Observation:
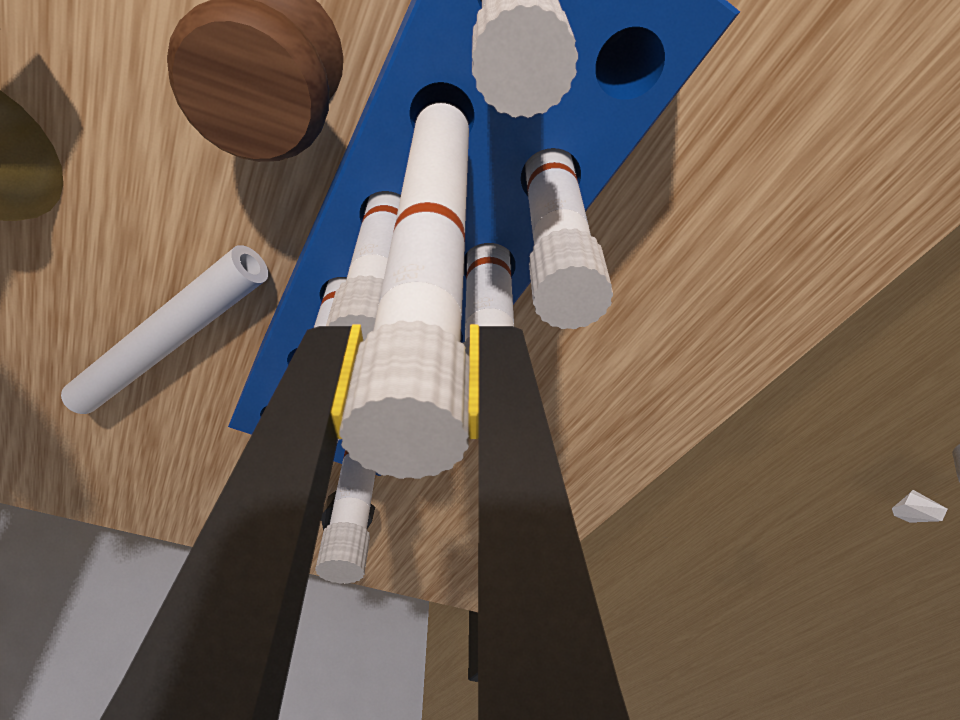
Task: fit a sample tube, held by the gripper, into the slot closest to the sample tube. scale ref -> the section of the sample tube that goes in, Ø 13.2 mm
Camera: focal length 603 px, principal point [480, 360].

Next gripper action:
It's lined up and straight, so push it straight in.
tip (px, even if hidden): [442, 129]
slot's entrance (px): [442, 115]
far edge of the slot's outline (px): [438, 146]
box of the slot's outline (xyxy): [409, 82, 474, 147]
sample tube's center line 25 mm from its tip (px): [436, 175]
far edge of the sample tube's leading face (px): [439, 151]
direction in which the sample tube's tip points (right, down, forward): [0.00, -0.69, 0.73]
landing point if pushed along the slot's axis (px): [443, 117]
